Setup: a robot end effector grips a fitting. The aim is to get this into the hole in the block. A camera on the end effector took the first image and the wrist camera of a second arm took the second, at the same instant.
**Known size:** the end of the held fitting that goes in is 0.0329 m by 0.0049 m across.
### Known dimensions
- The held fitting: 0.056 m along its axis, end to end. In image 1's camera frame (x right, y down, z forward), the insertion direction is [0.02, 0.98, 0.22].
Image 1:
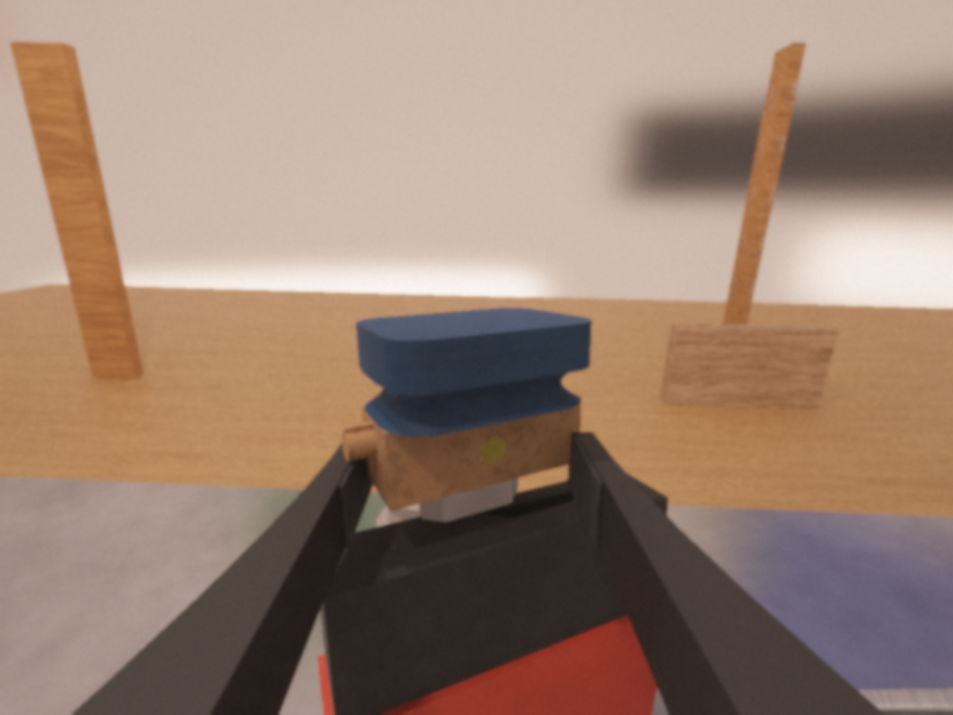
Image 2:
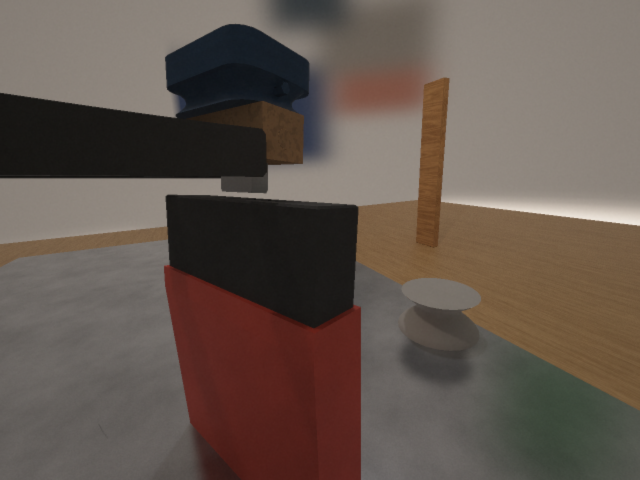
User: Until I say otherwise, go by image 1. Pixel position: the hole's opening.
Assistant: (537, 502)

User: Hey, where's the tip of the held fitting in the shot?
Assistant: (475, 508)

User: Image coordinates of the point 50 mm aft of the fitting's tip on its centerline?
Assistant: (471, 342)

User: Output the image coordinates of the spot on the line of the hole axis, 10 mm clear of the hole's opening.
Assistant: (537, 473)

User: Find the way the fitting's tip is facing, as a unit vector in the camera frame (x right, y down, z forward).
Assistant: [0.02, 0.98, 0.22]

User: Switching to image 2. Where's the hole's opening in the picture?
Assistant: (267, 200)

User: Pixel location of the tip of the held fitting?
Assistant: (239, 192)

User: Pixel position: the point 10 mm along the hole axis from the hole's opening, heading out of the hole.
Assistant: (267, 176)

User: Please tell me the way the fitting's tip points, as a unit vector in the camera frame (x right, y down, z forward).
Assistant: [-0.03, 0.99, 0.17]

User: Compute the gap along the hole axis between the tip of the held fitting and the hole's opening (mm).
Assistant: 2.7 mm

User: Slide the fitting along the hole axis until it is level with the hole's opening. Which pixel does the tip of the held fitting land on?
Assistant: (239, 198)

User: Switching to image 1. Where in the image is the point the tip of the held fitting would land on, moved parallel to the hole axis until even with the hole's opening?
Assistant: (475, 517)

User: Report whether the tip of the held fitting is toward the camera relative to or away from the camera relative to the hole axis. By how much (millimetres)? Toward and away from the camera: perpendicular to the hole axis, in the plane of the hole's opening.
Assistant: toward, 8.9 mm

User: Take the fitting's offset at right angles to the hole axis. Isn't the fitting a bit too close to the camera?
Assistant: Yes

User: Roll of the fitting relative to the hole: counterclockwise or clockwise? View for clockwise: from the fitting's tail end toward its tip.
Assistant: counterclockwise

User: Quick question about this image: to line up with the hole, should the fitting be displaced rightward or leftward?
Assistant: It should be displaced rightward.

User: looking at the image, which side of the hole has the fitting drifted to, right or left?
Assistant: left

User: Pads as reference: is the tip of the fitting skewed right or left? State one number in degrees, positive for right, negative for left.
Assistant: 1

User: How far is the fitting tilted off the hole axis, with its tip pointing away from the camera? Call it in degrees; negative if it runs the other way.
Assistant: 0

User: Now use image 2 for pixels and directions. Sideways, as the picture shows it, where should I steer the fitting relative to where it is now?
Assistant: Further right

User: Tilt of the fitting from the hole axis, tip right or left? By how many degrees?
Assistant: 0 degrees
